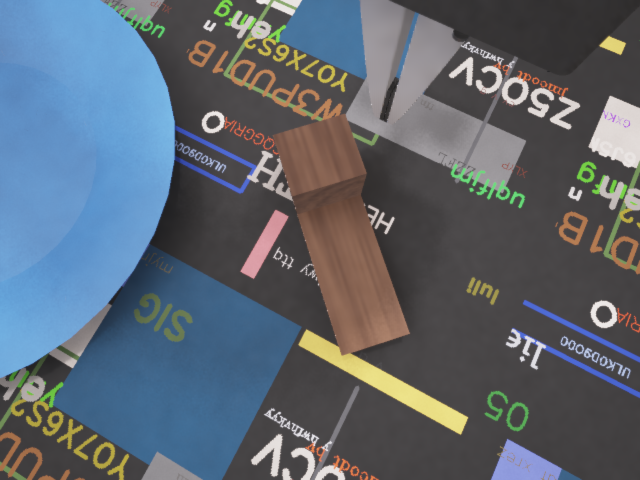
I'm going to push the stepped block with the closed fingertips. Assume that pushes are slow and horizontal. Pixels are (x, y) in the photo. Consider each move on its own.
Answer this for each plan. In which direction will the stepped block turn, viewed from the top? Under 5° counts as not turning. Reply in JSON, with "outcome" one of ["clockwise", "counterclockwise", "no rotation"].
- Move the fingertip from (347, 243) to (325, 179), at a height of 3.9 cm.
{"outcome": "no rotation"}
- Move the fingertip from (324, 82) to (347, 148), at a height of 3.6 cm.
{"outcome": "clockwise"}
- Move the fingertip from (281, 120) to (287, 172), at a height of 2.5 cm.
{"outcome": "counterclockwise"}
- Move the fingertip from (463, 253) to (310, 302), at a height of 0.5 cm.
{"outcome": "clockwise"}
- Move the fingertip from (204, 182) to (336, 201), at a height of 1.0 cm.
{"outcome": "clockwise"}
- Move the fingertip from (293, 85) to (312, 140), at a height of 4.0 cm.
{"outcome": "no rotation"}
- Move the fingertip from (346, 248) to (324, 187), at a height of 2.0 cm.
{"outcome": "no rotation"}
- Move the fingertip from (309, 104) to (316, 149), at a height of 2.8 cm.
{"outcome": "no rotation"}
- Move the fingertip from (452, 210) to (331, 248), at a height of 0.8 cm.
{"outcome": "clockwise"}
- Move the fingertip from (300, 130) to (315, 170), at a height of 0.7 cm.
{"outcome": "no rotation"}
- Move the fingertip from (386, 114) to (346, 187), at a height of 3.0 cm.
{"outcome": "counterclockwise"}
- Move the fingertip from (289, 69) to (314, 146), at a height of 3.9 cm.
{"outcome": "no rotation"}
